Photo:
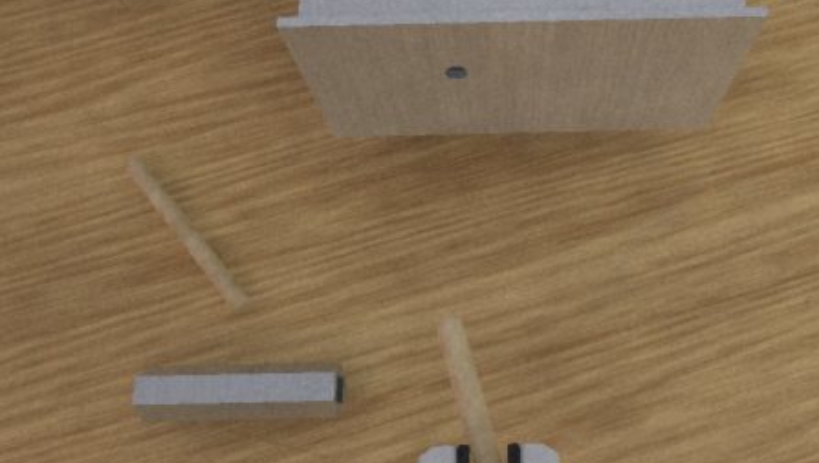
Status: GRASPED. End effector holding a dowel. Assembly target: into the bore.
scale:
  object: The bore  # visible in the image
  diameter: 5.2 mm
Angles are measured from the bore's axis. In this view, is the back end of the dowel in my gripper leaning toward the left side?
No
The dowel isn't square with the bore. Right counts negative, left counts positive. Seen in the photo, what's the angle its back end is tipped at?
-15°
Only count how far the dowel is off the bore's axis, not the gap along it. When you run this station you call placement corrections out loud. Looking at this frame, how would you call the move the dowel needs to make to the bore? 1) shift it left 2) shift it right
2
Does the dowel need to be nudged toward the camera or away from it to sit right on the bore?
Away from it
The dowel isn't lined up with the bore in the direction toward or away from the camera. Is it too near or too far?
Too near
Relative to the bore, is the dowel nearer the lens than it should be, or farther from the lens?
Nearer
